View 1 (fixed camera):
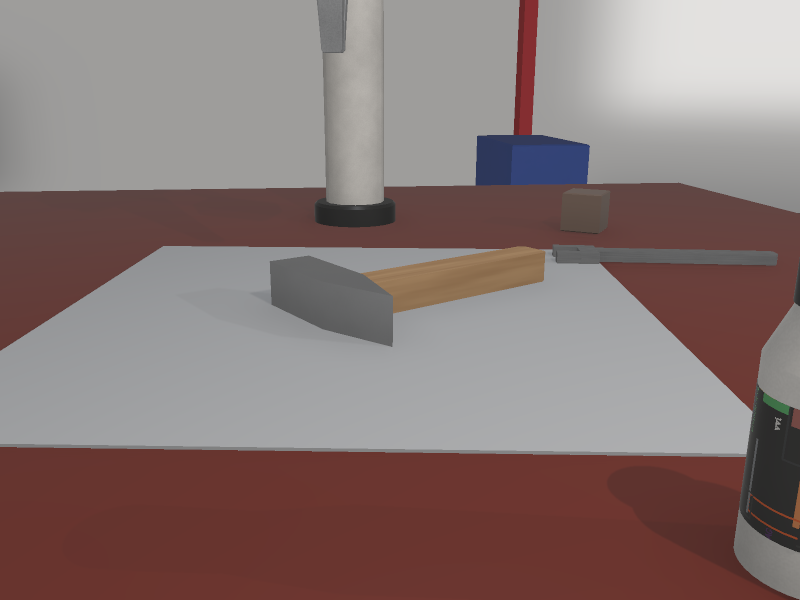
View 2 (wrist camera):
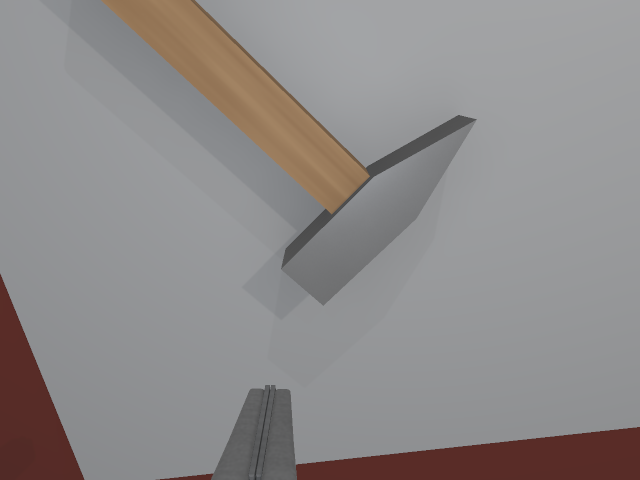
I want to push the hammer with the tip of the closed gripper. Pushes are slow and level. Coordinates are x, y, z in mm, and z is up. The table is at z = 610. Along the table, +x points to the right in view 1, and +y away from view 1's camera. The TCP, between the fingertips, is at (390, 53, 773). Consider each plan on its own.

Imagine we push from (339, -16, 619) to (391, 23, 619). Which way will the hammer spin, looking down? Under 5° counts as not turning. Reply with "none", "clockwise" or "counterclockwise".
none

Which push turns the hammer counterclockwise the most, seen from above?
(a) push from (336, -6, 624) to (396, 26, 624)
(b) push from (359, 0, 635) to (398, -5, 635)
(b)

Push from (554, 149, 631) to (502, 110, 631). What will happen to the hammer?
It slides along with almost no turn.
